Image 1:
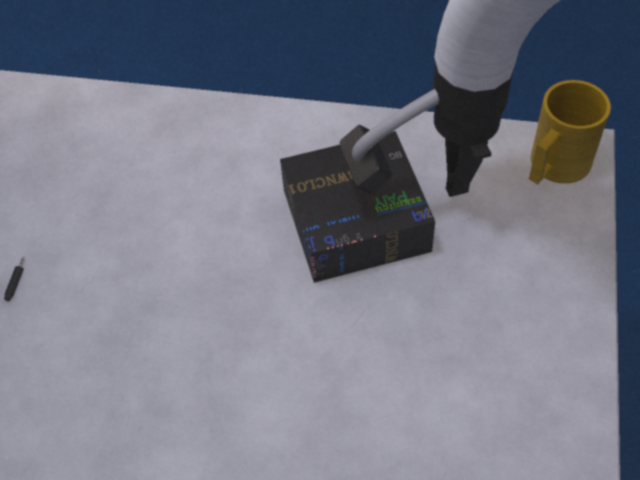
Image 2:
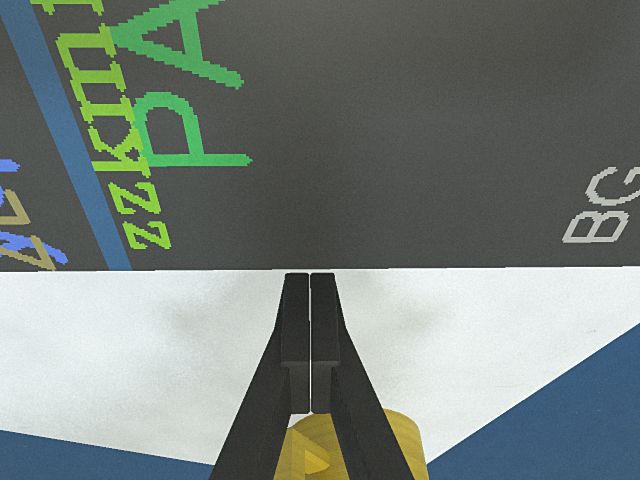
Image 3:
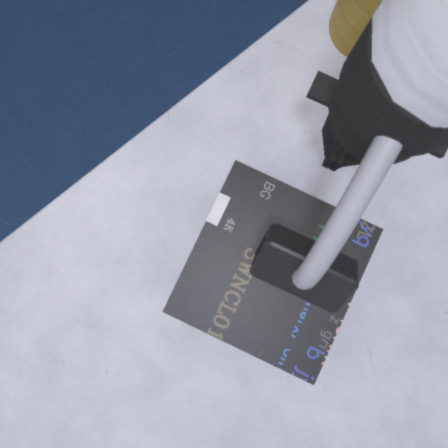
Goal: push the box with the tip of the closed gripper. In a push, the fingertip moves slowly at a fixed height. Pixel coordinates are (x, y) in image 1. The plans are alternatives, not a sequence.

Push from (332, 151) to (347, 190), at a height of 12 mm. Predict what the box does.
It slides along with almost no turn.

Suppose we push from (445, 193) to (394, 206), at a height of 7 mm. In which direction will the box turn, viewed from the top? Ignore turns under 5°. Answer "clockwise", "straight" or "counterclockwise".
straight

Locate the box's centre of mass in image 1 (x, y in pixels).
(355, 205)

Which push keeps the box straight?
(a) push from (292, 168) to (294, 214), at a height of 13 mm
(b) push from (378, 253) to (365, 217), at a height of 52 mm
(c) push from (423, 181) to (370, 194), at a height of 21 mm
(b)

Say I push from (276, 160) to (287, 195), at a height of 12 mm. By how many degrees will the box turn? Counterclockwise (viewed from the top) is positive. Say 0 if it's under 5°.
14

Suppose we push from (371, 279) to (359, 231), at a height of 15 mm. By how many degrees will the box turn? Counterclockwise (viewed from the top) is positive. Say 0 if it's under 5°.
0

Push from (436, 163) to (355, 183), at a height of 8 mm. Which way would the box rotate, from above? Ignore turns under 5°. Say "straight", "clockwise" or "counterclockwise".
counterclockwise

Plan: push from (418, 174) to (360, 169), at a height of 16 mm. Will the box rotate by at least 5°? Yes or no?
Yes

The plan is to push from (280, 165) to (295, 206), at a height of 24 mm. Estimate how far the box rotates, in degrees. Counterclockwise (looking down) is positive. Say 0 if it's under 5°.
24

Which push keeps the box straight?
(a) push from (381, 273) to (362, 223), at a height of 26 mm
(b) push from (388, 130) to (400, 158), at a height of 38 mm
(a)

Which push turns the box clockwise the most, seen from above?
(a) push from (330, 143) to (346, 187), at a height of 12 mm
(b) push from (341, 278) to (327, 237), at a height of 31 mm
(b)
